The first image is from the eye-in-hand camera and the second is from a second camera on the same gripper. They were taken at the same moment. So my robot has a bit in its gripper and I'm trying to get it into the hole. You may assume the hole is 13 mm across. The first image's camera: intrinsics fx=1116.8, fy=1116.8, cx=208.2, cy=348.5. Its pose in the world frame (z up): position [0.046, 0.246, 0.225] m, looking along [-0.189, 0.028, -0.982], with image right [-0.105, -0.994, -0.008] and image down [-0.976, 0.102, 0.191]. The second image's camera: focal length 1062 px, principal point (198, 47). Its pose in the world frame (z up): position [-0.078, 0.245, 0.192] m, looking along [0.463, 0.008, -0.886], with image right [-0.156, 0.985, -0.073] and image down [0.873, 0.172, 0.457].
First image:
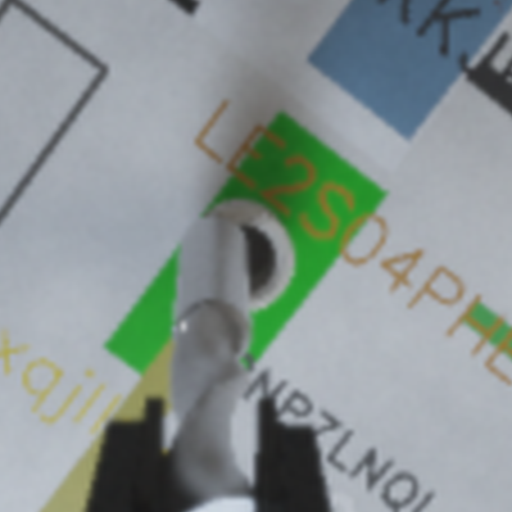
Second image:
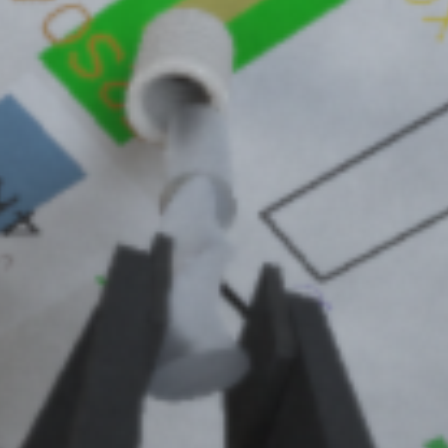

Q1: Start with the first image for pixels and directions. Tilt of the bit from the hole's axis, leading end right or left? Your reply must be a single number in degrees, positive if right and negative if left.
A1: 0.1

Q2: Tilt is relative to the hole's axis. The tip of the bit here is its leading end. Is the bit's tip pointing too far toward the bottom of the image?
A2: No

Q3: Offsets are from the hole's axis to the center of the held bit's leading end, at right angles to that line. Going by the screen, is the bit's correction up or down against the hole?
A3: The correction is down on the screen.

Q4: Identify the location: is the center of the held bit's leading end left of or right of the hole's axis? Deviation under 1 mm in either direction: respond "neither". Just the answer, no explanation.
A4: left

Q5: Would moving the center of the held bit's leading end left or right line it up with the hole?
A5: right
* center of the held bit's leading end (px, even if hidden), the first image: (213, 244)
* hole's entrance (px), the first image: (241, 260)
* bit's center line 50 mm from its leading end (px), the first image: (211, 373)
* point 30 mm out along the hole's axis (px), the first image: (245, 282)
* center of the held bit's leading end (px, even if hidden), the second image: (198, 132)
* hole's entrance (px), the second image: (176, 109)
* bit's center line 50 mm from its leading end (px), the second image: (198, 239)
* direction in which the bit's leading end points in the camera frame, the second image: [0.00, -0.22, 0.98]
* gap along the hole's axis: 1.4 mm
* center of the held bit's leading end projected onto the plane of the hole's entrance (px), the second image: (198, 129)
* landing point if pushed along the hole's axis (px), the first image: (213, 244)

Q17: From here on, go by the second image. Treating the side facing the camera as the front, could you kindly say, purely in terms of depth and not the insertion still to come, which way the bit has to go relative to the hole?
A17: Toward the front

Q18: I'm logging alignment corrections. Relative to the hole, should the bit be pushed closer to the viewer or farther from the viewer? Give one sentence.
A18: It should be pushed closer to the viewer.
